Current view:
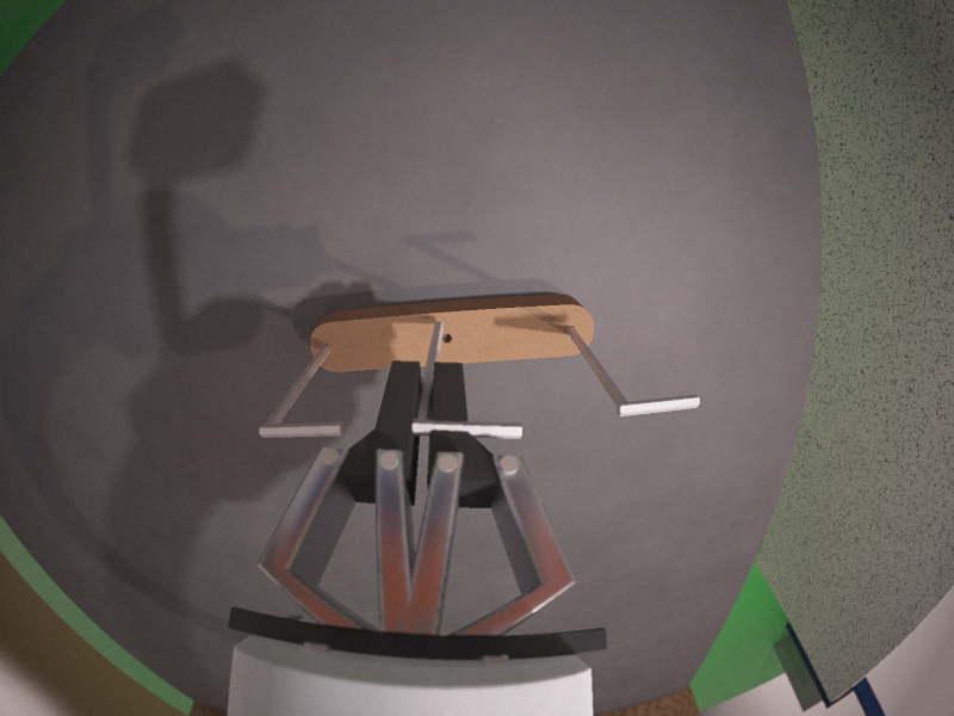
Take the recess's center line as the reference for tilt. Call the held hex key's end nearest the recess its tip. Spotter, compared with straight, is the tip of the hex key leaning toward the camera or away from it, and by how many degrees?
Toward the camera, 2°
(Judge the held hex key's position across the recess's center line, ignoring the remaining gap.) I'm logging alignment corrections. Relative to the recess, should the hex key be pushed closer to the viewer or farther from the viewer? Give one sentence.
It should be pushed farther from the viewer.
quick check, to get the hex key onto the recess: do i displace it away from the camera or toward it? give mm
away from the camera, 8.3 mm
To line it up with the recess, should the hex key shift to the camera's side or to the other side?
the other side
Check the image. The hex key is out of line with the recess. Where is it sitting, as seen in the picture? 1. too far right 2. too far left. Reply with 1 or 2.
2
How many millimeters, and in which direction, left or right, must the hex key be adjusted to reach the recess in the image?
4.1 mm, right
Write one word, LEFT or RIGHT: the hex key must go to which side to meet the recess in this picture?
RIGHT
